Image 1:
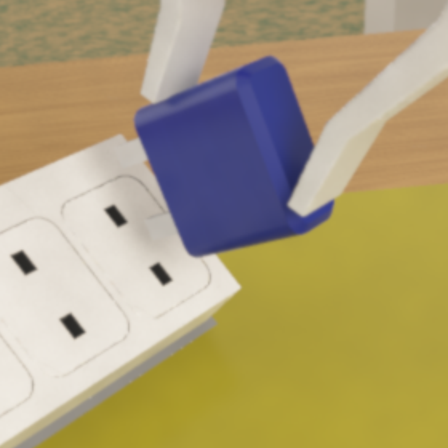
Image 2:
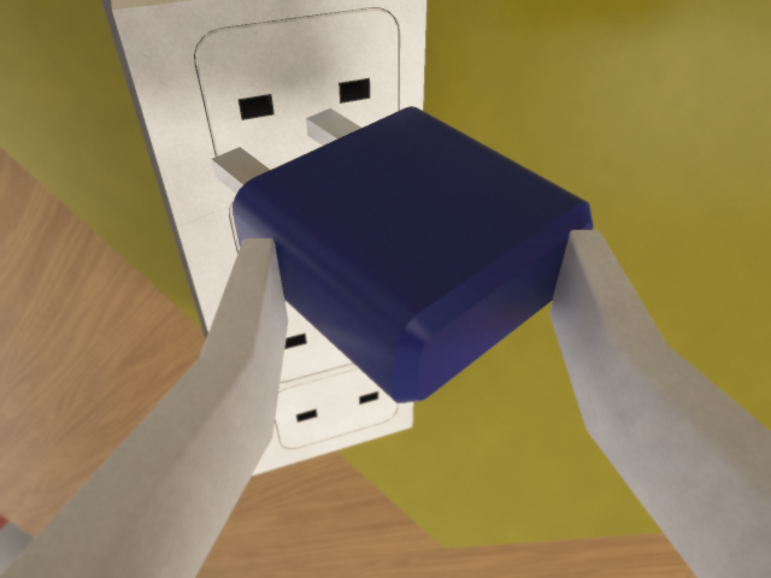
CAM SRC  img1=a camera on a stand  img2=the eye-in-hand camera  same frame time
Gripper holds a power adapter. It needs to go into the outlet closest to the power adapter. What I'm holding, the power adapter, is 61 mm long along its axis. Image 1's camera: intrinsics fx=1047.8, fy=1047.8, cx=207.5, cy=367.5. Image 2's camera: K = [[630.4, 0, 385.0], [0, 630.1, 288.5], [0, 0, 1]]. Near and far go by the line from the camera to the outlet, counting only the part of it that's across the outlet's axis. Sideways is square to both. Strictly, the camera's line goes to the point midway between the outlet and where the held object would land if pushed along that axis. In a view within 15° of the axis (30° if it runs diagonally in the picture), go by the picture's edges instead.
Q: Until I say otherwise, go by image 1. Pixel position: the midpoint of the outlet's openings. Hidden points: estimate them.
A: (138, 244)
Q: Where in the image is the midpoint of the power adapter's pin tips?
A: (137, 192)
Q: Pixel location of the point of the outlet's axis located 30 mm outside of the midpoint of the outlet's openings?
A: (187, 188)
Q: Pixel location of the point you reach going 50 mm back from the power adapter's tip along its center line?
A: (261, 153)
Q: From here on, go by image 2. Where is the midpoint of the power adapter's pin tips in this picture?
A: (273, 139)
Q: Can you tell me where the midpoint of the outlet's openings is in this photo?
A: (306, 98)
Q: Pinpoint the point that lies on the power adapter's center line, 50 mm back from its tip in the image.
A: (455, 269)
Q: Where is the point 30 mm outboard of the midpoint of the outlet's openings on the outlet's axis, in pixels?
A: (345, 170)
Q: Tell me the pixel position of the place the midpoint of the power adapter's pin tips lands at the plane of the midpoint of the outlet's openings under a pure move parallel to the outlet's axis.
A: (260, 108)
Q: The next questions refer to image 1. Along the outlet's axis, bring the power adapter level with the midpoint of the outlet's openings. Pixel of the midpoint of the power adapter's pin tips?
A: (116, 218)
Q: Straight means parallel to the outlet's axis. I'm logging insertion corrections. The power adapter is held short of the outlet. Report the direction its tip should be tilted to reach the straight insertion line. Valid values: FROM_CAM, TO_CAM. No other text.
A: TO_CAM
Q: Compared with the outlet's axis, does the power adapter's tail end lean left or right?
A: Right
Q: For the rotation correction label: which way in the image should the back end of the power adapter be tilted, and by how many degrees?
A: Left, 21°
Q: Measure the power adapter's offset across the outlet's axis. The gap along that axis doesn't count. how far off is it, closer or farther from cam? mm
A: farther, 2.4 mm
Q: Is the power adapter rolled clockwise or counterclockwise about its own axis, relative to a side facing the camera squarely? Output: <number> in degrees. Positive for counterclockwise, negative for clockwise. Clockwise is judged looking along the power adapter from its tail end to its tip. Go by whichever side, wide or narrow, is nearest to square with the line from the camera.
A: 7
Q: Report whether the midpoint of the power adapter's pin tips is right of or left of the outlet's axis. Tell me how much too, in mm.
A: Left, 10.0 mm
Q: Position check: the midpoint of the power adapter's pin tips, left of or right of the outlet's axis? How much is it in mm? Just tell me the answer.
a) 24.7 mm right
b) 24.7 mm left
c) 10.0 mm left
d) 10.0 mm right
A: c
